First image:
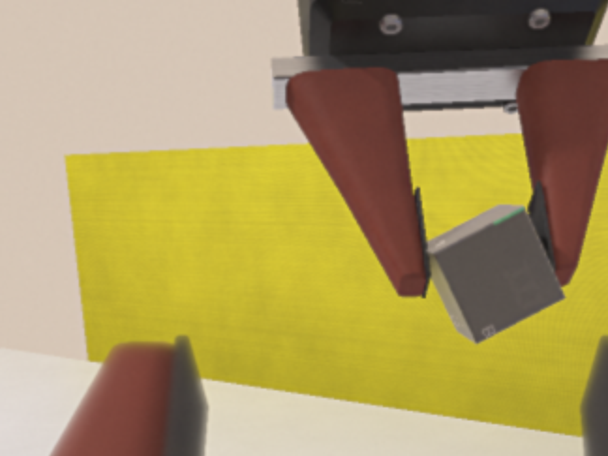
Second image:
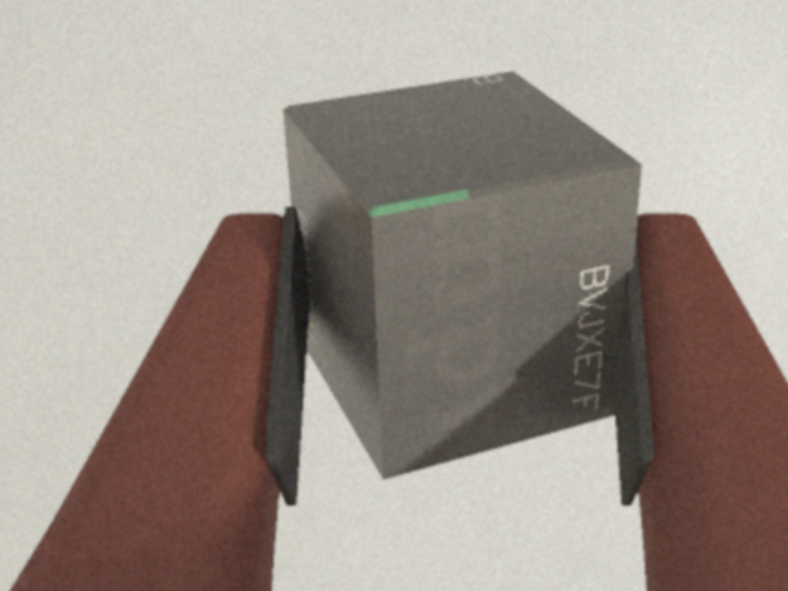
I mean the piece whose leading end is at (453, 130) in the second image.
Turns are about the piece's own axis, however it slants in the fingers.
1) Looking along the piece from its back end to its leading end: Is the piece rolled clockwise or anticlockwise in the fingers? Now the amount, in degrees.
clockwise, 24 degrees
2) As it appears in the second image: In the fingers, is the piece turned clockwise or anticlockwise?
anticlockwise
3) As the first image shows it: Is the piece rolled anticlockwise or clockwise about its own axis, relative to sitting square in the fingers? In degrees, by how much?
anticlockwise, 24 degrees
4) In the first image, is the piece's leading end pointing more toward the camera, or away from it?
toward
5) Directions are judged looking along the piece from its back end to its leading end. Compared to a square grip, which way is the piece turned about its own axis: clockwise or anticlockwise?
clockwise
